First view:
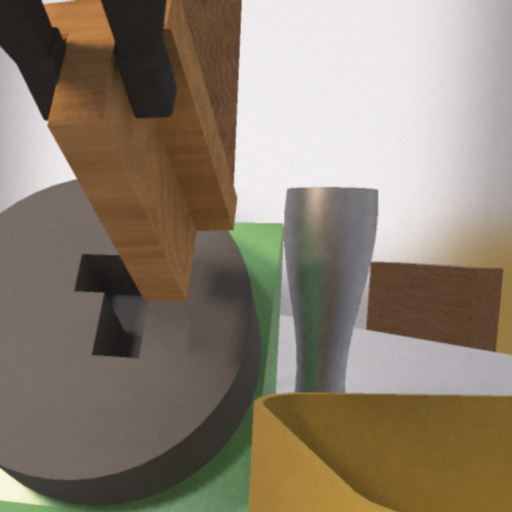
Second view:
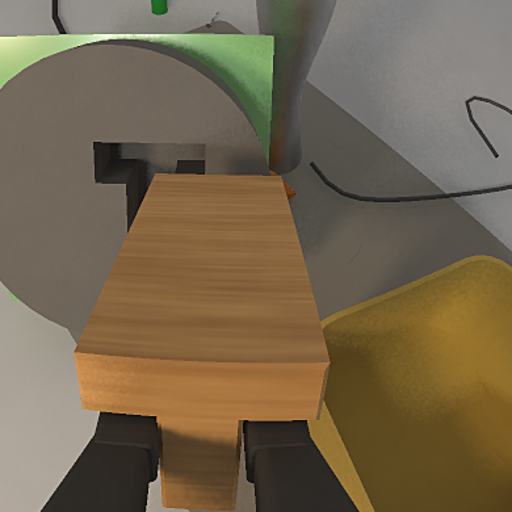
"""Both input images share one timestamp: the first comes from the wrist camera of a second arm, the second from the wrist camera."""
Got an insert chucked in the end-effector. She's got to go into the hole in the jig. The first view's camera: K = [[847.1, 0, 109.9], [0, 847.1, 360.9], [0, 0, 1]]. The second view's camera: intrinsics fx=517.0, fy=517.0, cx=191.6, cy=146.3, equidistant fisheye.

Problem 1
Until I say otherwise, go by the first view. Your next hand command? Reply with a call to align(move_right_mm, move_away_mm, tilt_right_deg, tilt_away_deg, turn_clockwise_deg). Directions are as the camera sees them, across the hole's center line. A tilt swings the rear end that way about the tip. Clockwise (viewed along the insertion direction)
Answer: align(-23.5, 10.4, 2, -1, 1)
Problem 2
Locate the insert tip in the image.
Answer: (174,250)
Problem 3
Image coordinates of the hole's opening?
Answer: (124,304)
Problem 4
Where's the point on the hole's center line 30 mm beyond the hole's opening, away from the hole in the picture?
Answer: (104,265)
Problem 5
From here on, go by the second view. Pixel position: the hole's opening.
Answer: (149,196)
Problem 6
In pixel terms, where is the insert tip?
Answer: (217,231)
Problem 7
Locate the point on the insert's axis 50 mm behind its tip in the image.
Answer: (210,319)
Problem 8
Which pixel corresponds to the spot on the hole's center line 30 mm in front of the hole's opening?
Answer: (140,227)
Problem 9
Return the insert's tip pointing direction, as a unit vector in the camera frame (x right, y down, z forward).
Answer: [0.08, -0.26, 0.96]
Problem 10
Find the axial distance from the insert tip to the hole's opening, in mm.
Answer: 37 mm
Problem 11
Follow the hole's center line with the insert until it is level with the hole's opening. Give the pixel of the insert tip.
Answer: (215,191)
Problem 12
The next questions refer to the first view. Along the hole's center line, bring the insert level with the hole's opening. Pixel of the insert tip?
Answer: (192,301)
